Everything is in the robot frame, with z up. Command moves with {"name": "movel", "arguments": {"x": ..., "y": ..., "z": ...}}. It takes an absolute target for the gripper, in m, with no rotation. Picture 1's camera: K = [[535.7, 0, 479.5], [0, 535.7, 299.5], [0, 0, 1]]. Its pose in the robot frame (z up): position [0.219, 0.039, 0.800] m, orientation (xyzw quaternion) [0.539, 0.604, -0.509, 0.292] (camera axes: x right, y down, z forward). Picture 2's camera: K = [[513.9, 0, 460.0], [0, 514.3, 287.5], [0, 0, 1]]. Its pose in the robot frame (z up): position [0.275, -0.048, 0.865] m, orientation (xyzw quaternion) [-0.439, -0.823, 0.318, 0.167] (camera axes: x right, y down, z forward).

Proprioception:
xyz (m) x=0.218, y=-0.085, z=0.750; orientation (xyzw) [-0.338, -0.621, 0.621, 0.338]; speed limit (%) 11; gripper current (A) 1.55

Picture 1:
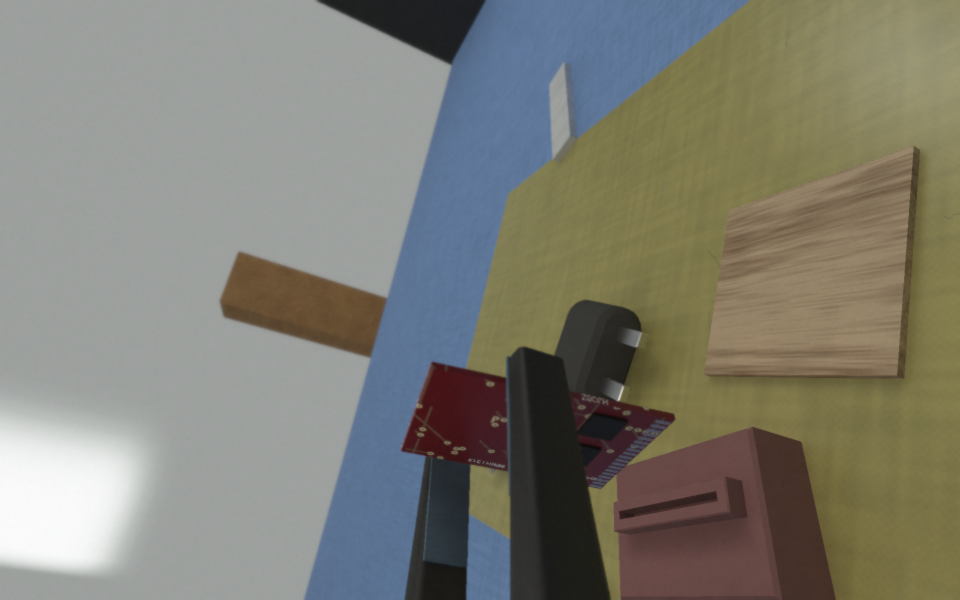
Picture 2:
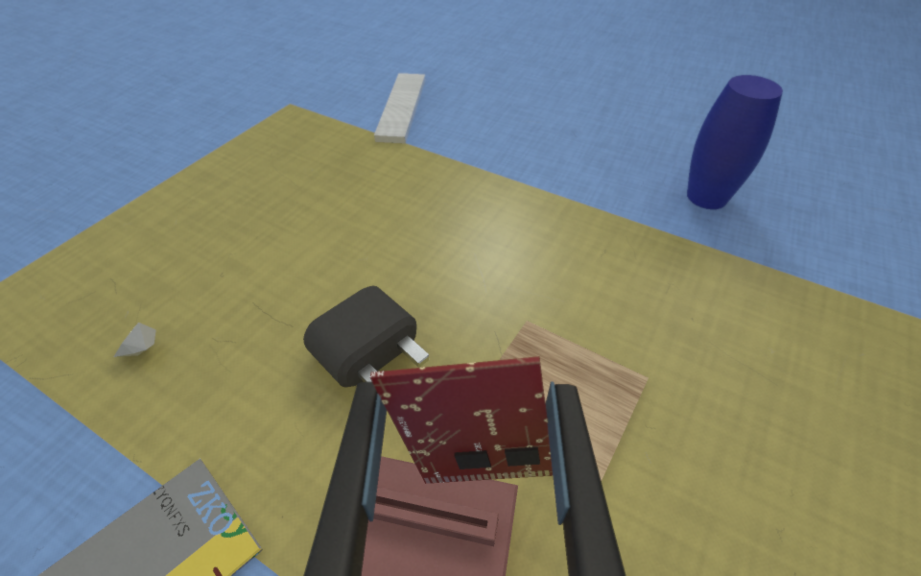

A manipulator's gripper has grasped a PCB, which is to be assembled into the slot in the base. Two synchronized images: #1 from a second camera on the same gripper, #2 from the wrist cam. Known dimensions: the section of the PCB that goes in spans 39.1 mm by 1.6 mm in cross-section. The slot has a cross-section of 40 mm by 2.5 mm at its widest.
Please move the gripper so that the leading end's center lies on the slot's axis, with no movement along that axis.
{"name": "movel", "arguments": {"x": 0.230, "y": -0.100, "z": 0.750}}
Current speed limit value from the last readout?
11%
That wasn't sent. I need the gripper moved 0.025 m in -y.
{"name": "movel", "arguments": {"x": 0.218, "y": -0.110, "z": 0.750}}
